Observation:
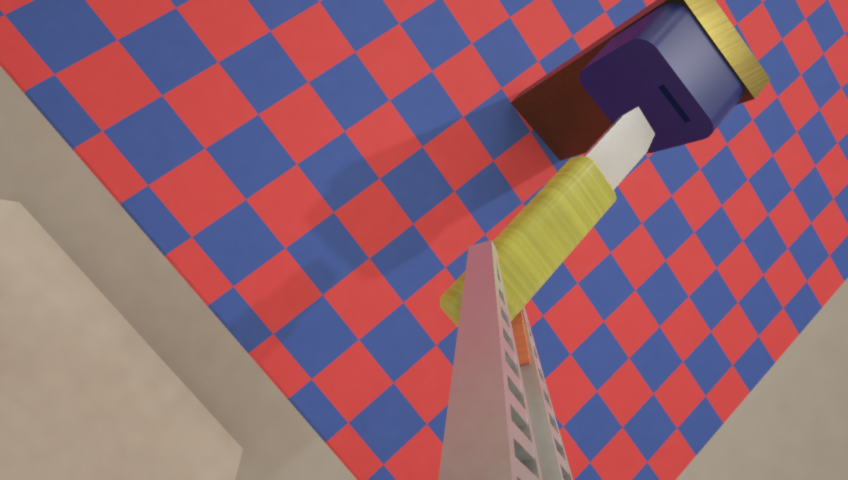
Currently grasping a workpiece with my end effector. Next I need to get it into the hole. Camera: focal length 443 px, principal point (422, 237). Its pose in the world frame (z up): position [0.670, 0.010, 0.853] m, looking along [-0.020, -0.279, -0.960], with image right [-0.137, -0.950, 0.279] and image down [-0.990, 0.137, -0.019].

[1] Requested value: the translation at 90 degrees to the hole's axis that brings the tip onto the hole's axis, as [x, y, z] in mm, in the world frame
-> [-3.6, -2.7, -0.4]
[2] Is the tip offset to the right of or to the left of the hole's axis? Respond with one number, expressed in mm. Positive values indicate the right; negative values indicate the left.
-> -4.0
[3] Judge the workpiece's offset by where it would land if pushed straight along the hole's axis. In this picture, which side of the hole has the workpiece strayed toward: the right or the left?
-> It has strayed toward the left.
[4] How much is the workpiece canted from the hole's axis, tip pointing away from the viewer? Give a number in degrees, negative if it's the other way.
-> +2.4
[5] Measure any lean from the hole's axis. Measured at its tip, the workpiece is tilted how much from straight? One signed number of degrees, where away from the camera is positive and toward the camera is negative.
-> +2.4°
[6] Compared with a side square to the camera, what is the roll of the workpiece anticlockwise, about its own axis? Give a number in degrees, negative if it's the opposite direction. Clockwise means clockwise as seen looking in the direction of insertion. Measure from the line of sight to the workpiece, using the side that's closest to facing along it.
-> -28.2
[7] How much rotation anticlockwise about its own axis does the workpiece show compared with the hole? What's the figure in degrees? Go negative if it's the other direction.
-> -6.0
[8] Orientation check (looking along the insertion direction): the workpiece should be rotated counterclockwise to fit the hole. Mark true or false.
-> True
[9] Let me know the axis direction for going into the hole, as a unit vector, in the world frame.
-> [0.61, -0.80, 0.00]
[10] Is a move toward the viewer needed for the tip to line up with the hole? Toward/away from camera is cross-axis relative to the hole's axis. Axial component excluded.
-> No
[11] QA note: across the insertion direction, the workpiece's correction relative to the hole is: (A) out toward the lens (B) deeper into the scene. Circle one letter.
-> B
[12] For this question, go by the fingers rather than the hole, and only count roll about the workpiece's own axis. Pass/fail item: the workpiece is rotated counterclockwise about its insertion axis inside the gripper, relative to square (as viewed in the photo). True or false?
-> True
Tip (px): (645, 120)
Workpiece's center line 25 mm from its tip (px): (606, 164)
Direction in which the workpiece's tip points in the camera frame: [0.68, -0.69, 0.25]
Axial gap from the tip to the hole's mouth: 15.0 mm
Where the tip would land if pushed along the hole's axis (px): (668, 94)
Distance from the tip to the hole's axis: 4.5 mm
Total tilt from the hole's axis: 2.5°
